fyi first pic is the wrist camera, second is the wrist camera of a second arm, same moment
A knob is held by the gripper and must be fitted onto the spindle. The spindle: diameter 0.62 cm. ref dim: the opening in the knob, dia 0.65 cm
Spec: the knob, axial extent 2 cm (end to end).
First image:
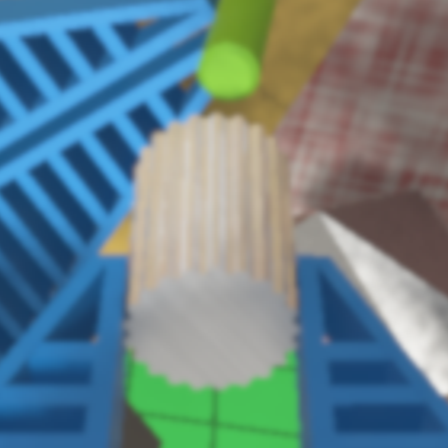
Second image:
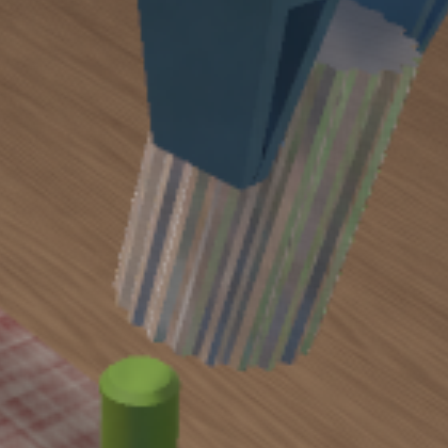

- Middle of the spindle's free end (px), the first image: (227, 75)
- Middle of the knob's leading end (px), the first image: (213, 174)
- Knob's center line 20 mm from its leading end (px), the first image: (212, 330)
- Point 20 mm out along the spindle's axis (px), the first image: (199, 175)
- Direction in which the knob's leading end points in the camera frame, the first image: [-0.05, -0.65, 0.76]
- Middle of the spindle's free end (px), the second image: (140, 374)
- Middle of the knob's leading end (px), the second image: (216, 308)
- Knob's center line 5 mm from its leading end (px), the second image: (235, 245)
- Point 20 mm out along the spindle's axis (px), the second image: (141, 121)
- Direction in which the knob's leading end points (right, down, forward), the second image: [-0.24, 0.73, 0.64]
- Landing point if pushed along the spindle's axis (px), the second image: (210, 404)
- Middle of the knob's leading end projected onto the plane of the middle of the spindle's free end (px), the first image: (224, 134)
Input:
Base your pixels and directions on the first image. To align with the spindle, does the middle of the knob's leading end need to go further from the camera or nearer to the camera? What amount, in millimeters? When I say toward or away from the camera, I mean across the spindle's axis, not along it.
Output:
Nearer, 6.3 mm
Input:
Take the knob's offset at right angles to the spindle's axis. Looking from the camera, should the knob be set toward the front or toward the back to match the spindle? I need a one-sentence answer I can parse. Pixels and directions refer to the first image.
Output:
It should be set toward the front.
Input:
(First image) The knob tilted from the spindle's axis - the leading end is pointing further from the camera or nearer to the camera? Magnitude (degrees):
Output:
Nearer, 8°
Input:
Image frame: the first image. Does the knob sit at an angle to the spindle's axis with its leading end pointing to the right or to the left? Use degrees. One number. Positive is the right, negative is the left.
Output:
-9
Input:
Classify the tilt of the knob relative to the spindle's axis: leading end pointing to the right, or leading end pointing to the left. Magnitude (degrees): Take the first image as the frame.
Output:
Left, 9°
